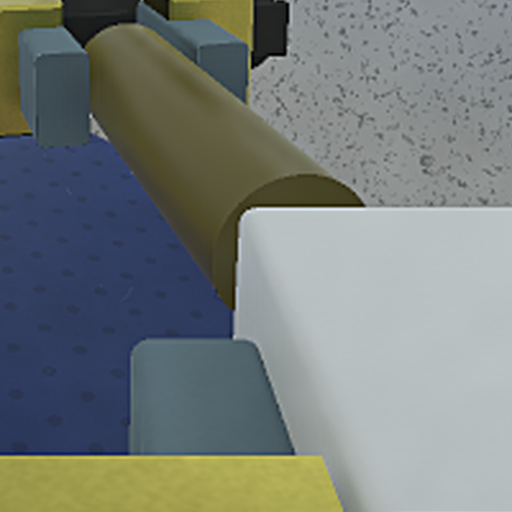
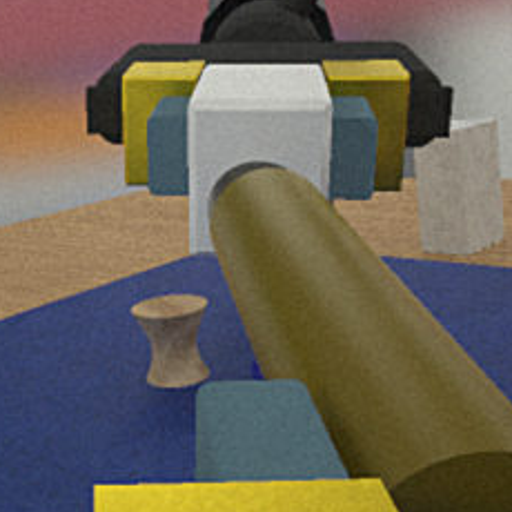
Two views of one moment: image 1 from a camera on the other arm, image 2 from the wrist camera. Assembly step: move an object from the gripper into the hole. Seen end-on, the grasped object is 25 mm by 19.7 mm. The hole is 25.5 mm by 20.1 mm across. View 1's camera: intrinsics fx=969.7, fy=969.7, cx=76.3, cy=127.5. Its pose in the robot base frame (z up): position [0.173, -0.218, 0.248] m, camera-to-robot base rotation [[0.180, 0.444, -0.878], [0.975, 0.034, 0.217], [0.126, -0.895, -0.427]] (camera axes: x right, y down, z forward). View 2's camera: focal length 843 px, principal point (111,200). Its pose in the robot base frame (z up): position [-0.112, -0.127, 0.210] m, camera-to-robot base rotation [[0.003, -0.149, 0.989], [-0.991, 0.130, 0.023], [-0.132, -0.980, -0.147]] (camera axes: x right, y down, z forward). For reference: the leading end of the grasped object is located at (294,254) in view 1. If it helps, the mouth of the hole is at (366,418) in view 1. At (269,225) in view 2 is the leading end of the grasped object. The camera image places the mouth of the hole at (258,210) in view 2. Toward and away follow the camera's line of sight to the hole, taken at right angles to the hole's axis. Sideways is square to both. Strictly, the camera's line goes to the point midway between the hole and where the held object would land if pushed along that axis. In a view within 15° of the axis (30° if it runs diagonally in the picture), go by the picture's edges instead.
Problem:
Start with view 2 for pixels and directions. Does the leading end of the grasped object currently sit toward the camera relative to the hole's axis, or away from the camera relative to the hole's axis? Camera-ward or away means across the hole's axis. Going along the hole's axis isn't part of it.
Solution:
Toward
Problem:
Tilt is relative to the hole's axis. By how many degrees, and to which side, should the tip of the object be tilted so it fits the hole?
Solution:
11.3° to the right
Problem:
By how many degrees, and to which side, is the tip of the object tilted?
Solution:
11.3° to the left
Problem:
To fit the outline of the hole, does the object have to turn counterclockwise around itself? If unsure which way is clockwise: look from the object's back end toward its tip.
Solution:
Yes
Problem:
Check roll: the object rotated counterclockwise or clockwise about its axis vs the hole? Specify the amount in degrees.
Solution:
Clockwise, 6.1°
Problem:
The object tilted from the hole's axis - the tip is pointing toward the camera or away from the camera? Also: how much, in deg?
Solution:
Away, 1.8°
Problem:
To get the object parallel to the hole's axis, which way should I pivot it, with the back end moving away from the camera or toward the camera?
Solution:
Away
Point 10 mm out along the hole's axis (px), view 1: (344,373)
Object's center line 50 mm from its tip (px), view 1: (189,142)
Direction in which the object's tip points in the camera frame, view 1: [0.20, 0.31, -0.93]
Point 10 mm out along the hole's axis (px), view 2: (258,224)
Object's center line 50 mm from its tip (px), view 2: (332,329)
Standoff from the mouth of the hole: 3.04 cm
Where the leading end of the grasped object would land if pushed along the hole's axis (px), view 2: (269,182)
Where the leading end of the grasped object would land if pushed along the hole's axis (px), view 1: (350,362)
